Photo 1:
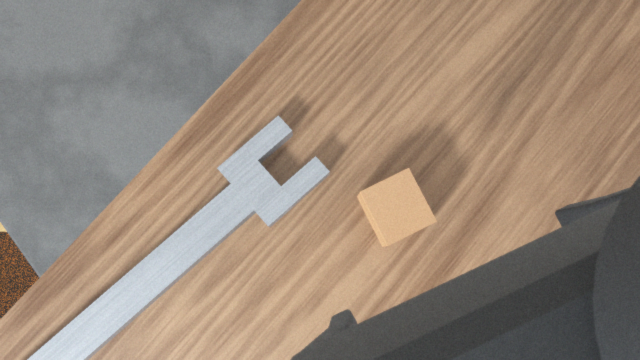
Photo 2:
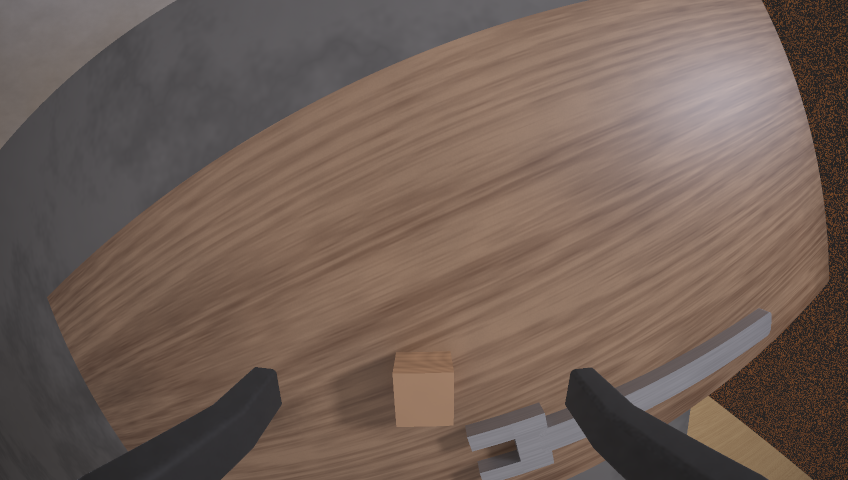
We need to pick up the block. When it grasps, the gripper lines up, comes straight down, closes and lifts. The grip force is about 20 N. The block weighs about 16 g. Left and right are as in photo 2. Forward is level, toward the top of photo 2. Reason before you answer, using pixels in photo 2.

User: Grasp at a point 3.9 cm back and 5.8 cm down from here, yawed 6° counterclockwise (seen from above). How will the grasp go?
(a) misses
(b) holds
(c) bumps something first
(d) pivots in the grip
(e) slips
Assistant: Open fingertips: (333, 406) and (513, 391)
Their height above the table: 1.6 cm
Way in: clear.
The fingers overlap it by 0.6 cm from their tips.
Width at the pads: 2.7 cm
Once gripped, the pads press on it head-on.
Weight: about 16 g
Center of mass: (424, 388), 0.5 cm horizontally from the middle of where it's gripped
The pads can hold that.
Answer: b
